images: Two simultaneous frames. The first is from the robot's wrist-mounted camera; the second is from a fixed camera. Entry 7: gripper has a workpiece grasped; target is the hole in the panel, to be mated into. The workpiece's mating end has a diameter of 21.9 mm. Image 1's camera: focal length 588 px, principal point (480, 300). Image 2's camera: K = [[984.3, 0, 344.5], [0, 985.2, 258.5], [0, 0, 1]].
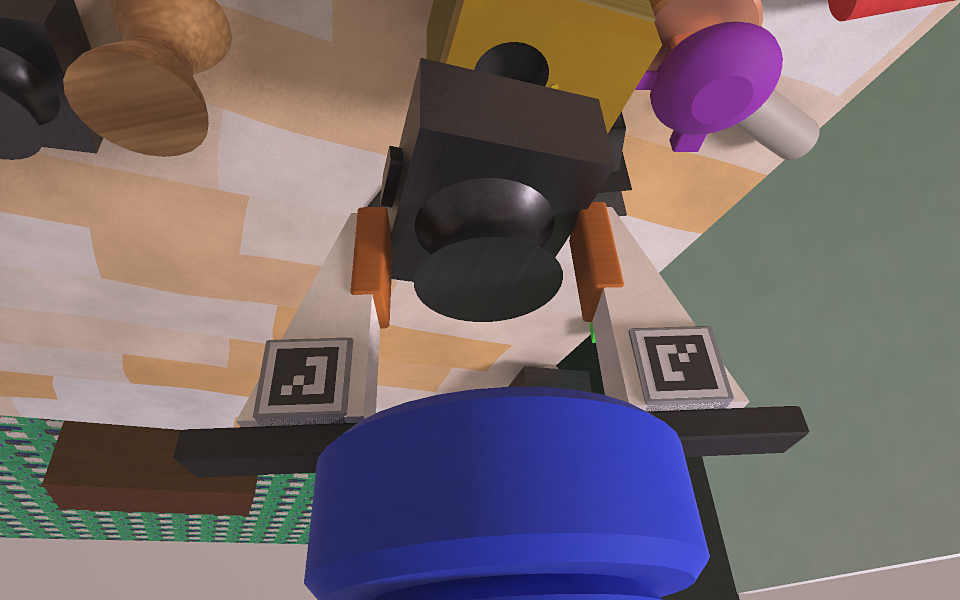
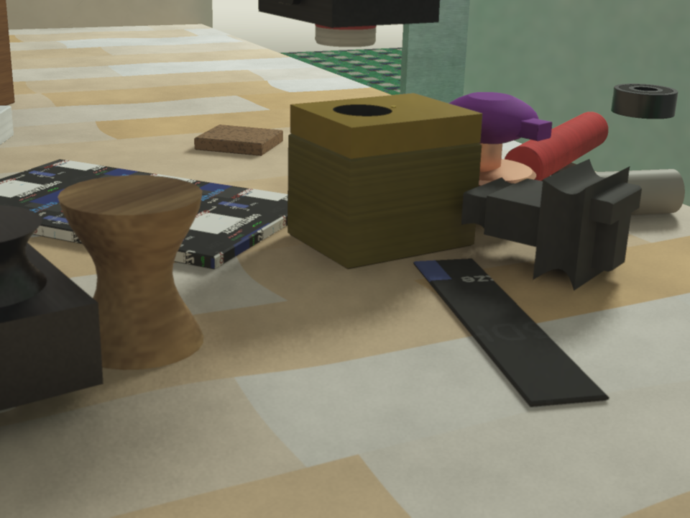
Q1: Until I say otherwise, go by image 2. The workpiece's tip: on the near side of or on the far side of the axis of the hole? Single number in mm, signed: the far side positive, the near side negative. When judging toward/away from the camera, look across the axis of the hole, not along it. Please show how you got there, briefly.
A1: Image 2: tip at (345, 43), hole at (362, 110)
Image 1: tip at (478, 137), hole at (511, 76)
Let g be the gap along the axis, d the offset away from image 2's camera, and s the offset to the right in image 2
s ≈ -7.1 mm
In image 2 it looks 23.6 mm out along the axis: 0.98 g + 0.2 d = 23.6
In image 1 it looks -10.8 mm across the axis (right is positive): 0.85 d + 0.53 s = -10.8
Solving: g = 25.8 mm, d = -8.3 mm
Final answer: -8.3
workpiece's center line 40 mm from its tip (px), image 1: (486, 254)
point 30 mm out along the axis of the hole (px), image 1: (519, 147)
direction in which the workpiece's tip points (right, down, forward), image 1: [-0.05, -0.84, 0.54]
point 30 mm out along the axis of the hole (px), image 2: (365, 29)
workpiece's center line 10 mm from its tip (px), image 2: (345, 14)
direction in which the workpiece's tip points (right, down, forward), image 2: [-0.02, 0.94, 0.34]
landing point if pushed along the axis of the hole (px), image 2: (343, 114)
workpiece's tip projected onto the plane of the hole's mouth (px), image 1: (474, 77)
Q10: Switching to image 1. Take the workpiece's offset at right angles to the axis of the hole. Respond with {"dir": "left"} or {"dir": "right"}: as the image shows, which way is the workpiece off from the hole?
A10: {"dir": "left"}
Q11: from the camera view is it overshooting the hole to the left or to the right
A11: to the left
